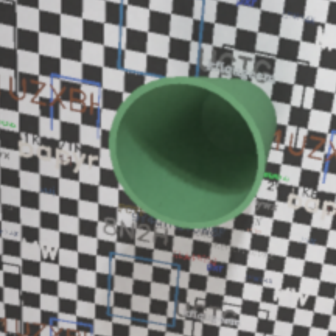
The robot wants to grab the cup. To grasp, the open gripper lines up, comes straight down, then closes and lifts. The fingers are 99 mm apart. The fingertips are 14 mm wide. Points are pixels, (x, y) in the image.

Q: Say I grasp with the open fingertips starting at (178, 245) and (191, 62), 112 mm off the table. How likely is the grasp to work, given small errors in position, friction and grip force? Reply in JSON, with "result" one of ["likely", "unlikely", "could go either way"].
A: {"result": "could go either way"}
